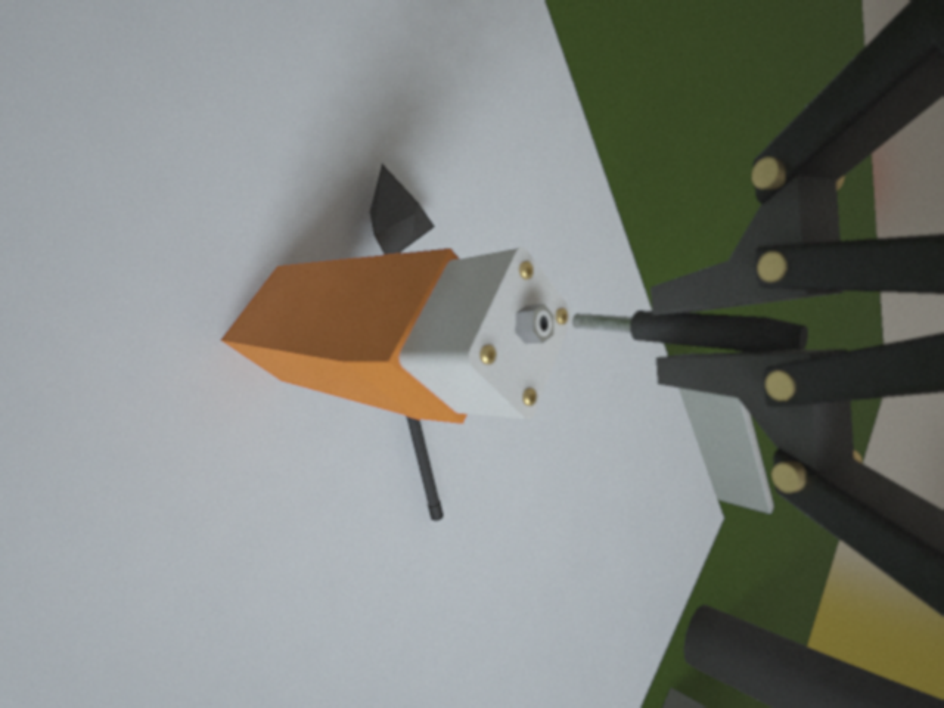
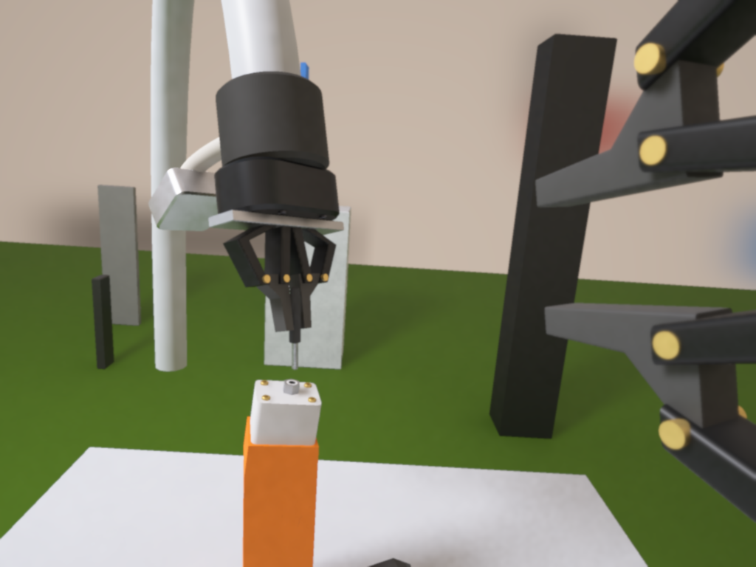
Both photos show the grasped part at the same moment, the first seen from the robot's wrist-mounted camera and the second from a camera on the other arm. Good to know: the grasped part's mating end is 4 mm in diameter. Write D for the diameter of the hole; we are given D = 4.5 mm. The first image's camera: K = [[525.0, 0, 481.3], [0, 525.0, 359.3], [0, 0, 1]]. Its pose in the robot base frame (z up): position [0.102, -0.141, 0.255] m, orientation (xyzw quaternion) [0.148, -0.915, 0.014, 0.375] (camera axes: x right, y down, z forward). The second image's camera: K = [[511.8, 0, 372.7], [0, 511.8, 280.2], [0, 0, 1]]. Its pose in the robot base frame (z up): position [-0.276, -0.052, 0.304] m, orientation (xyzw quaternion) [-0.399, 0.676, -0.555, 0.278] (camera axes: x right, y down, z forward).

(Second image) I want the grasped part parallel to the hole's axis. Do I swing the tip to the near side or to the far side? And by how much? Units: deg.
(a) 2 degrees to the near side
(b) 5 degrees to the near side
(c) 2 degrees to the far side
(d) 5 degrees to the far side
a
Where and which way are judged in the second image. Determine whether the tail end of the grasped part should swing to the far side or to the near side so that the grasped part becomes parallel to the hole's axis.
far side
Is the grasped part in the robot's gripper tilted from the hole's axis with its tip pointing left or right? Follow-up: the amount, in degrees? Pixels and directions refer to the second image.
right, 8 degrees
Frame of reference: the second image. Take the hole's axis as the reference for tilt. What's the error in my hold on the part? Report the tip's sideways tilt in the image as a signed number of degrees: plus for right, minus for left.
8°
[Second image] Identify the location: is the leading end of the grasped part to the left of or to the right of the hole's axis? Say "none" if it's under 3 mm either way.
none
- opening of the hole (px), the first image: [543, 323]
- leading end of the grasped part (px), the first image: [575, 320]
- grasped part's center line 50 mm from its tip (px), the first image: [791, 337]
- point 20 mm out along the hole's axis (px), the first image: [611, 319]
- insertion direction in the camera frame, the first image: [-0.73, 0.00, 0.68]
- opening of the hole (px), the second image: [292, 382]
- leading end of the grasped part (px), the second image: [295, 368]
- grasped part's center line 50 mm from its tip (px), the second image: [294, 291]
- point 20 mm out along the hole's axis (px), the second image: [296, 352]
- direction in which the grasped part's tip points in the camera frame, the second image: [-0.04, 0.97, 0.24]
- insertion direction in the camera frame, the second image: [-0.17, 0.96, 0.20]
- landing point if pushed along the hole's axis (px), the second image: [292, 382]
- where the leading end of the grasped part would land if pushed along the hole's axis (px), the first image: [544, 322]
